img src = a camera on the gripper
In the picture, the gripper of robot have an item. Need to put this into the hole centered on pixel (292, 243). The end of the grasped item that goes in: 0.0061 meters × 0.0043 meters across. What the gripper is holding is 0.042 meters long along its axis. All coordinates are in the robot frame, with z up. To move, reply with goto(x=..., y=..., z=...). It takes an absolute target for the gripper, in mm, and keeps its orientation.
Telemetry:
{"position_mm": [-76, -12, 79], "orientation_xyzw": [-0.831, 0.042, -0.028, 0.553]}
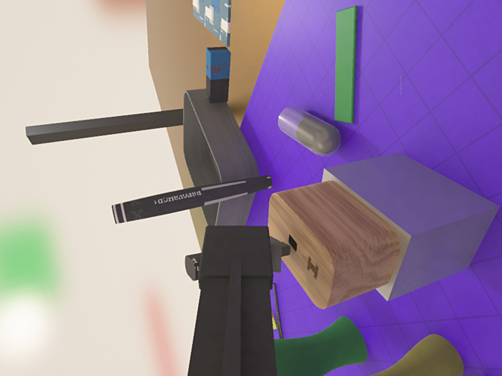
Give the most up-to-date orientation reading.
[-0.831, 0.042, -0.028, 0.553]
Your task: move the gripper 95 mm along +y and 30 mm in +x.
goto(x=-46, y=83, z=79)
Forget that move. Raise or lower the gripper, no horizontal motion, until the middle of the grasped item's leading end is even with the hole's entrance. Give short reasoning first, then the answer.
Now at [-76, -12, 79]
Move by [0, 0, -1]
x: -76 + 0 = -76
y: -12 + 0 = -12
z: 79 - 1 = 78
=> goto(x=-76, y=-12, z=78)
